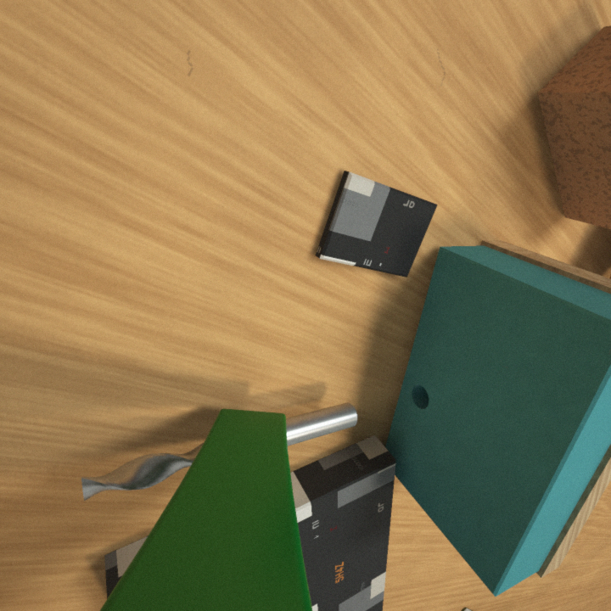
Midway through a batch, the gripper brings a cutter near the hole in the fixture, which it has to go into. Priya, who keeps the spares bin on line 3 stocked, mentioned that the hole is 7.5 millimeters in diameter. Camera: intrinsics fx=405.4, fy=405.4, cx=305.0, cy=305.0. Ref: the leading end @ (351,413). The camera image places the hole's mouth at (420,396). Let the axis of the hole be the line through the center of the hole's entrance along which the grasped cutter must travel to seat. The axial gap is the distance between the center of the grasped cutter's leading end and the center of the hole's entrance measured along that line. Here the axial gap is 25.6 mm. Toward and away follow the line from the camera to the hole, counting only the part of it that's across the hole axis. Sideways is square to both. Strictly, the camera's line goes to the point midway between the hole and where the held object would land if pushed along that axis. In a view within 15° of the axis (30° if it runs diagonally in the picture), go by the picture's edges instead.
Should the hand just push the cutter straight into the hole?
Yes. It's lined up and straight, so slide it straight in.

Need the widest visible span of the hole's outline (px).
25 px

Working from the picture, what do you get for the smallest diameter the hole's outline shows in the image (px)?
16 px

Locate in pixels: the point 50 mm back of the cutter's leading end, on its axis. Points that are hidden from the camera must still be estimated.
(168,465)

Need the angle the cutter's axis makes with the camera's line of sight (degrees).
57.4°

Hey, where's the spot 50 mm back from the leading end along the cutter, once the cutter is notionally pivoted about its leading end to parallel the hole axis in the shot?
(167,458)

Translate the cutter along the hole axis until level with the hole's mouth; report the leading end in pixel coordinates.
(420,397)

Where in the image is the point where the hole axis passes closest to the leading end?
(351,413)
